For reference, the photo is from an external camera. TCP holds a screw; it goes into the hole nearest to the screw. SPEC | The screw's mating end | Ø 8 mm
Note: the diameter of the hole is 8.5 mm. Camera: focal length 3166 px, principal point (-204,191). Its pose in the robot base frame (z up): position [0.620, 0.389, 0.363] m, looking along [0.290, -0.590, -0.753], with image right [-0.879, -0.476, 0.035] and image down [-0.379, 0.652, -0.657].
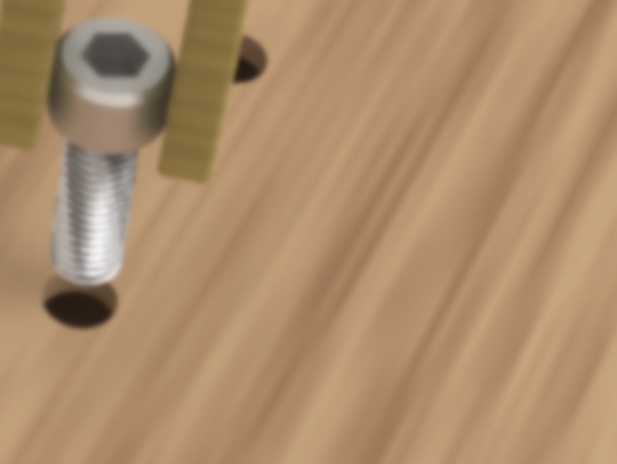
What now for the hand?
It's lined up and straight, so guide it straight in.
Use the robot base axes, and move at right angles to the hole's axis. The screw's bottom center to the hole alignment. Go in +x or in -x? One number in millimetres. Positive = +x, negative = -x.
0
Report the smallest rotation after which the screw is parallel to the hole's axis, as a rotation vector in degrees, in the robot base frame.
[0, 0, 0]
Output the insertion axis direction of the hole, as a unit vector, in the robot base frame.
[0.00, 0.00, -1.00]
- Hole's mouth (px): (79,298)
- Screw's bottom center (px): (85,258)
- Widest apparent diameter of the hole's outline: 77 px
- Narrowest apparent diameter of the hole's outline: 59 px
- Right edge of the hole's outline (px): (117,305)
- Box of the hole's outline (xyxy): [41, 269, 118, 328]
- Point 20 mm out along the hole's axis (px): (99,178)
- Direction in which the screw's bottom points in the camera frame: [-0.03, 0.66, 0.75]
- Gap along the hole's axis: 7 mm
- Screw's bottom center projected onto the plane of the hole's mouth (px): (78,298)
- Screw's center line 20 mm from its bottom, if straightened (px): (105,134)
